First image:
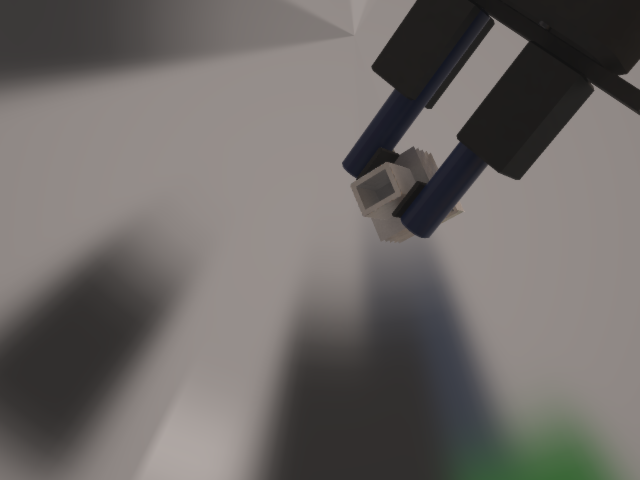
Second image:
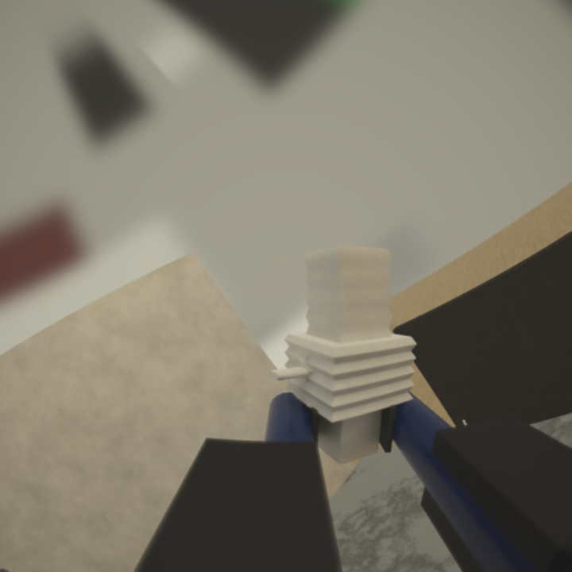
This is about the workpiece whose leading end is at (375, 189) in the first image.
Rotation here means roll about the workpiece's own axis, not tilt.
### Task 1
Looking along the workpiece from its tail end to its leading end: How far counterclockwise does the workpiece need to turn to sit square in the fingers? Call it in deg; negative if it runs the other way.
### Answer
-23

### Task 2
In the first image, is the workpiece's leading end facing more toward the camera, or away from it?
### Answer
toward

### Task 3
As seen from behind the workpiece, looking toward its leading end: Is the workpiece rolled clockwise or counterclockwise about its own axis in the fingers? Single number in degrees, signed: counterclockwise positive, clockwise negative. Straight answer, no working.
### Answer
23

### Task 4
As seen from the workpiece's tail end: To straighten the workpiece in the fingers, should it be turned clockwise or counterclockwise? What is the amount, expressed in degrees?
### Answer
clockwise, 23°
